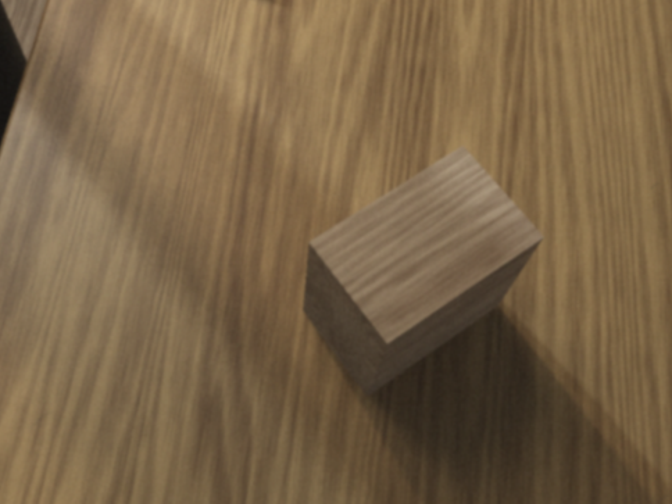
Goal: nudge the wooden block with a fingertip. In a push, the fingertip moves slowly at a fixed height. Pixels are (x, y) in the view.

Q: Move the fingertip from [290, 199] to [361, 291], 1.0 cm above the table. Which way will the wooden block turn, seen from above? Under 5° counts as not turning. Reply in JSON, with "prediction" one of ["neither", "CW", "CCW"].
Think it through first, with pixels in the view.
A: In the view, it goes mostly down.
The center of mass is at [412, 276]. Projected to the push's height, it's at [404, 298].
The push's line passes left of the center of mass.
Pushing down, left of the center of mass, turns it counterclockwise.
Answer: {"prediction": "CCW"}
